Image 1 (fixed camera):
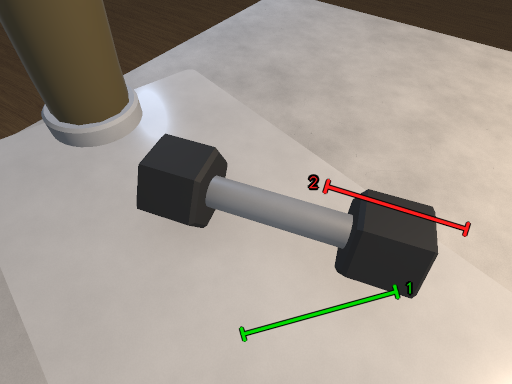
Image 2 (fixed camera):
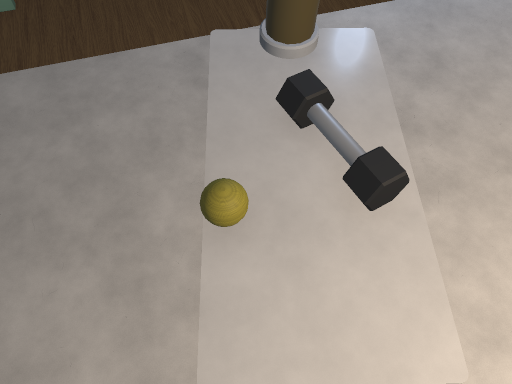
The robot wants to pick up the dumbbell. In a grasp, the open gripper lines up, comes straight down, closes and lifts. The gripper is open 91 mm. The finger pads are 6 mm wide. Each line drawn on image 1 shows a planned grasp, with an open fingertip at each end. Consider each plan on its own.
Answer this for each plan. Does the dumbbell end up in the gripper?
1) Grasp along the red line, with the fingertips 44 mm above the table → No
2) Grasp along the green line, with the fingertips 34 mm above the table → No
